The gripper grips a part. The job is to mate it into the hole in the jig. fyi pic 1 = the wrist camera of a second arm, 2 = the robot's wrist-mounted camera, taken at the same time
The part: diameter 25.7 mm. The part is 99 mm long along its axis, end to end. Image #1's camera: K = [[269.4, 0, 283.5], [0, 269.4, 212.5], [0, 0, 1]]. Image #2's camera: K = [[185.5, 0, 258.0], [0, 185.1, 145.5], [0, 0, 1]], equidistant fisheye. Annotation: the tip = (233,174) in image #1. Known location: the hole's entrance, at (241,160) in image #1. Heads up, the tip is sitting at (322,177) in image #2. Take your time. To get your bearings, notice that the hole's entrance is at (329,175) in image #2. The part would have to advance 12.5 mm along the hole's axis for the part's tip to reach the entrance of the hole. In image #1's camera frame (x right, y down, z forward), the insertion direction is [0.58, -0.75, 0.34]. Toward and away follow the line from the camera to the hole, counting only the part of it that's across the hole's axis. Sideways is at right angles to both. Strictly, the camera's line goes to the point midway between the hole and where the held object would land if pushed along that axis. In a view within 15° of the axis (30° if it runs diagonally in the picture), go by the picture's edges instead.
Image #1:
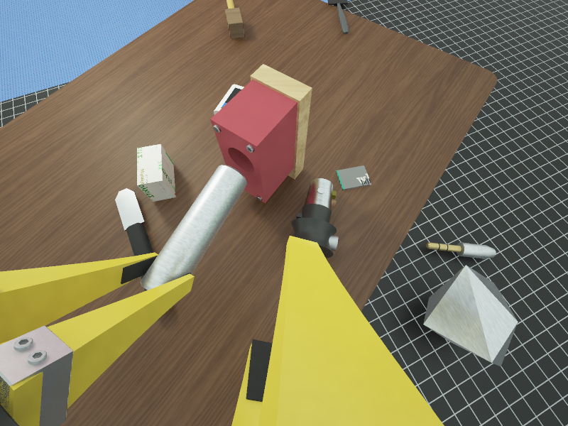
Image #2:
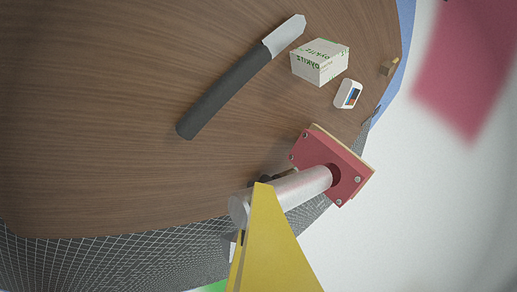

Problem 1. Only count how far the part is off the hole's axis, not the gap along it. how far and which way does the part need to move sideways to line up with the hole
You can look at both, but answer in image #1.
3.1 mm left
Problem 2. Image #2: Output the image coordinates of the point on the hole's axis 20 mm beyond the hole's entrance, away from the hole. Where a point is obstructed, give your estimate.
(321,177)
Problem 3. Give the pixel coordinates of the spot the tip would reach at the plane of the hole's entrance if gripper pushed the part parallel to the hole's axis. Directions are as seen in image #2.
(326,175)
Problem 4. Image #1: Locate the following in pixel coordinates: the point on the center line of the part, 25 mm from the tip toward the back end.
(216,200)
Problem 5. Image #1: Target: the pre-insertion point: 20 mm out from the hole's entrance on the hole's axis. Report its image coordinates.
(224,178)
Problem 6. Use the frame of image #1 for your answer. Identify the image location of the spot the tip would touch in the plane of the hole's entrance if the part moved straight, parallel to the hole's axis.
(243,163)
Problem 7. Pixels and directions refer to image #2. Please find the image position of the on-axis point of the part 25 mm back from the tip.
(307,183)
